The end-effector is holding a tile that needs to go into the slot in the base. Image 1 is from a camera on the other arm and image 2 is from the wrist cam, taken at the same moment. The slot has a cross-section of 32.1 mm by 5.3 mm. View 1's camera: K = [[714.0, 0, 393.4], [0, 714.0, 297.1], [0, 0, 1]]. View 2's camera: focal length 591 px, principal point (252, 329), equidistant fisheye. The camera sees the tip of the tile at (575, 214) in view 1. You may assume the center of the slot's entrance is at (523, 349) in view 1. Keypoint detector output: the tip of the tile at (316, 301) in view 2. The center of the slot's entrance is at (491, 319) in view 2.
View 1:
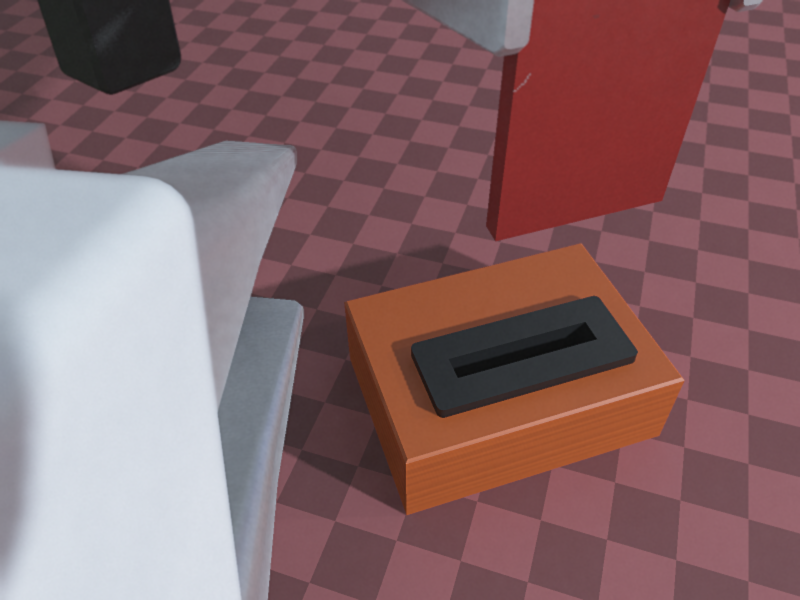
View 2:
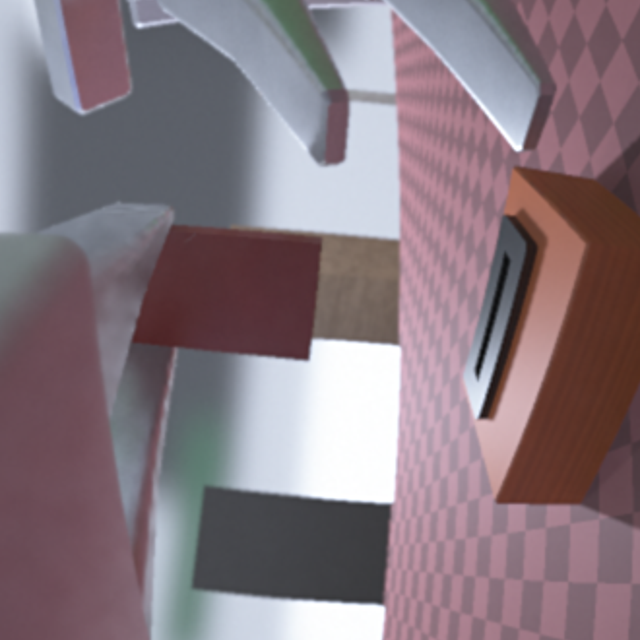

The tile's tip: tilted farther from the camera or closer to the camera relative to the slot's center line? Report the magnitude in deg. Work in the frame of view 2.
1.0 deg closer
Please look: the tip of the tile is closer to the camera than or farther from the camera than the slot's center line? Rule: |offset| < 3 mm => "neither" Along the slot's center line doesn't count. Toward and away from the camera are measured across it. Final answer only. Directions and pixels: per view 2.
Farther
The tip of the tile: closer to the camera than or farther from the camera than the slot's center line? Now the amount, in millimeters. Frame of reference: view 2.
5 mm farther
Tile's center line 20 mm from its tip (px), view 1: (598, 111)
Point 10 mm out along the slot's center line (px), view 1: (529, 317)
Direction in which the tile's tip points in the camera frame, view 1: [0.02, 0.67, 0.74]
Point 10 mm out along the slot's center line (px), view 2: (450, 315)
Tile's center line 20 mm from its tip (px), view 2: (230, 293)
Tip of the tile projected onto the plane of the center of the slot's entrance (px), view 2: (485, 317)
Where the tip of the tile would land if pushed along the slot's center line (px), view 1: (543, 362)
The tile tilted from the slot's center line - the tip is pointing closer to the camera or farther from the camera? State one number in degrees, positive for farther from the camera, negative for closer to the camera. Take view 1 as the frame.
1.2
